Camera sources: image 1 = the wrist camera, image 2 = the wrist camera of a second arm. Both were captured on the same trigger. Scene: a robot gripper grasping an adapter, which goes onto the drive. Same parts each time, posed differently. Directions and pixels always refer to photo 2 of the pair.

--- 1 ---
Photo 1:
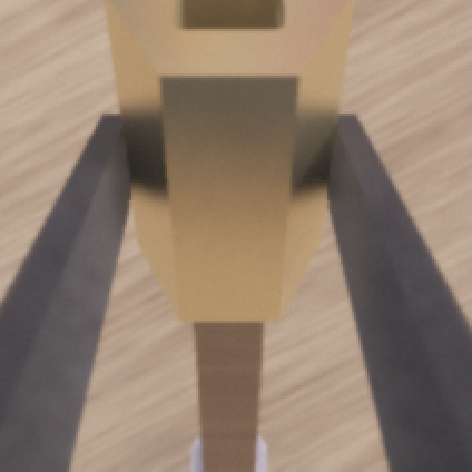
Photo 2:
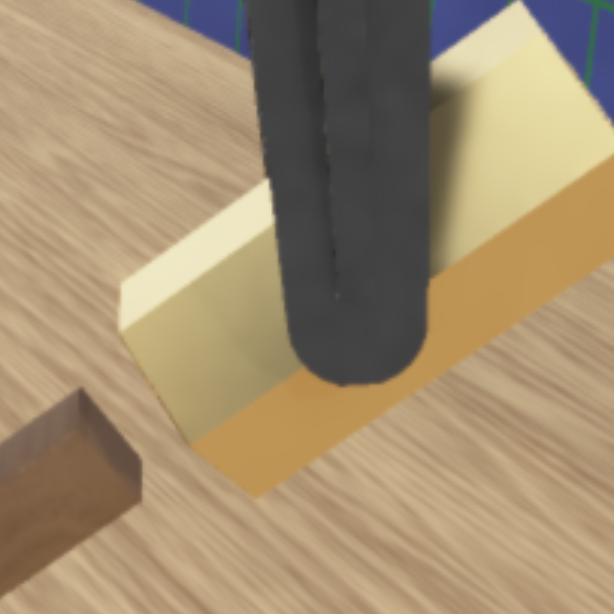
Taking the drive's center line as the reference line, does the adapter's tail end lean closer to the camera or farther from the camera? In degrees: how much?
0.0°

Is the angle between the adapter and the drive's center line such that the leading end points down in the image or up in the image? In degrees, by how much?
0.0°

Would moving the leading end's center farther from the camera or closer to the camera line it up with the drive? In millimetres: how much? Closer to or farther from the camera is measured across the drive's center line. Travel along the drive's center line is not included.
0.0 mm
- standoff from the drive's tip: 8.6 mm

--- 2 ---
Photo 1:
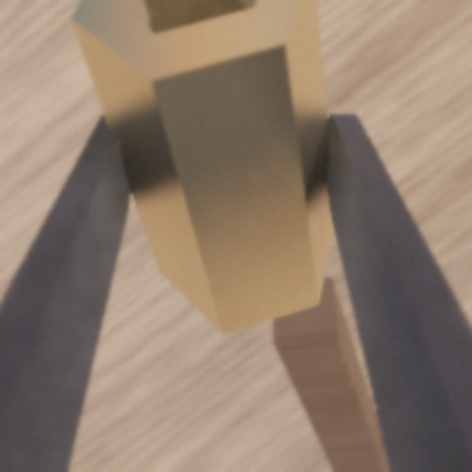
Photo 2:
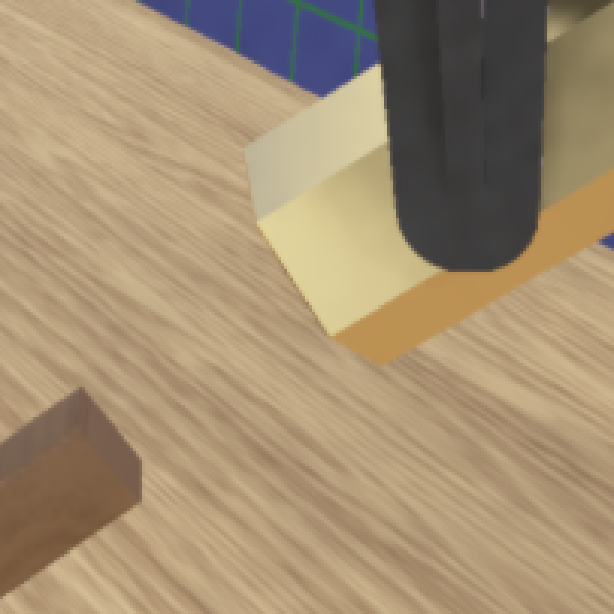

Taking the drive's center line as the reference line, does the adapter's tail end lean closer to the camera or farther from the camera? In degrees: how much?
closer, 5.0°

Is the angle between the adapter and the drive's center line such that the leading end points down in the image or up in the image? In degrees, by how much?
up, 3.7°

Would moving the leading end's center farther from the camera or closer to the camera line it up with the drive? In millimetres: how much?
closer, 1.7 mm
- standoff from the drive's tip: 24.8 mm

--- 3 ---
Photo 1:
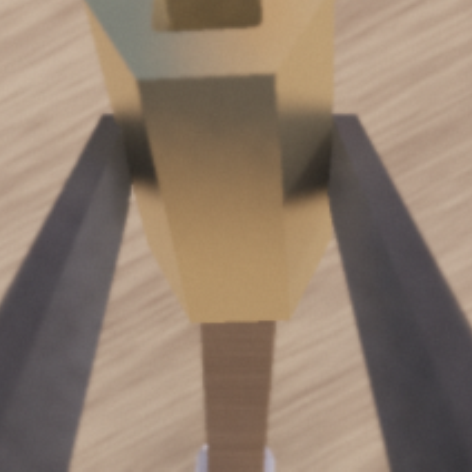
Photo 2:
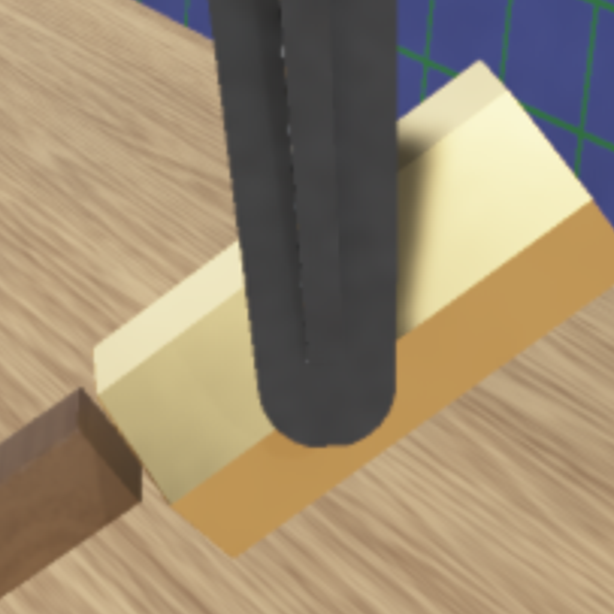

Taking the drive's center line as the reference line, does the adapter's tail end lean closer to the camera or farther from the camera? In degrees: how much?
farther, 3.9°

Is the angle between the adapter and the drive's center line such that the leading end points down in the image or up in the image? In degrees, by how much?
down, 1.5°

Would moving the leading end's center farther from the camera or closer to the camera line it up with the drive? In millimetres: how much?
closer, 1.0 mm
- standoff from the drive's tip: 3.1 mm

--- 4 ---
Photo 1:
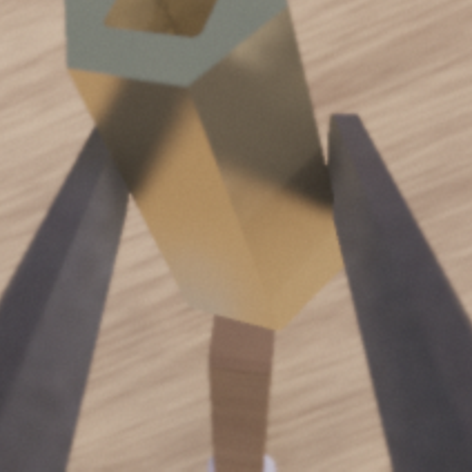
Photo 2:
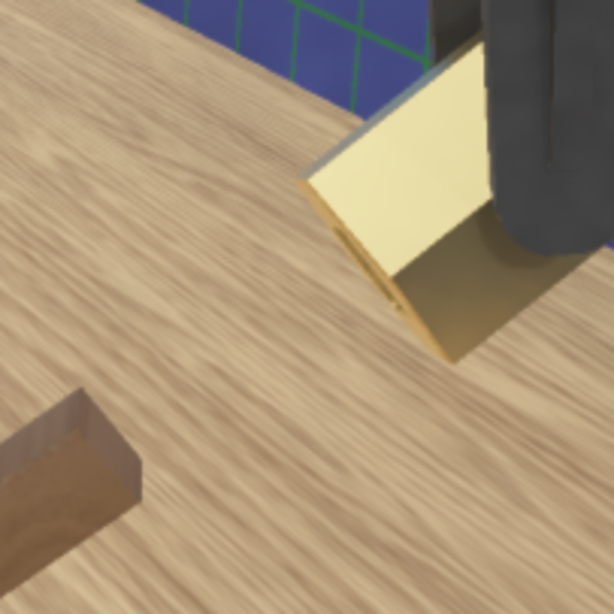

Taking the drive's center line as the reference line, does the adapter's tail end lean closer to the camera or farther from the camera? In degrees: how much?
farther, 11.5°

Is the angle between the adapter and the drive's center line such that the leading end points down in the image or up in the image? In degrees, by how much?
down, 3.5°

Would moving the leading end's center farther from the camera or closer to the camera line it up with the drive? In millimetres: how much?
farther, 1.9 mm
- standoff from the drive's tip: 29.1 mm

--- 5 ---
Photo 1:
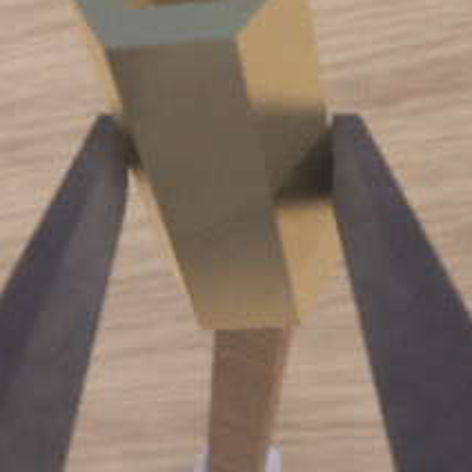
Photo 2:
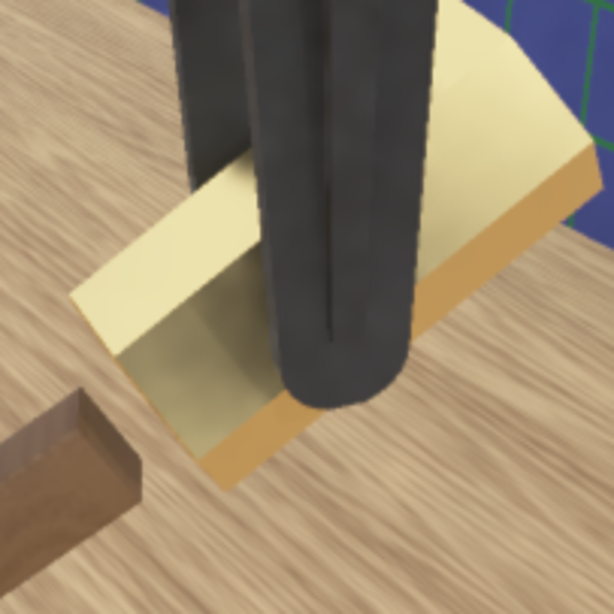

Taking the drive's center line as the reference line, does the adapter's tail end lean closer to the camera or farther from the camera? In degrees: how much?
farther, 12.7°

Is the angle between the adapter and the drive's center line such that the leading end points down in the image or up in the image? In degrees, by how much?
down, 4.0°

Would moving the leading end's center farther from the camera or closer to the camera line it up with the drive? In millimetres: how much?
closer, 0.6 mm
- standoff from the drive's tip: 5.3 mm
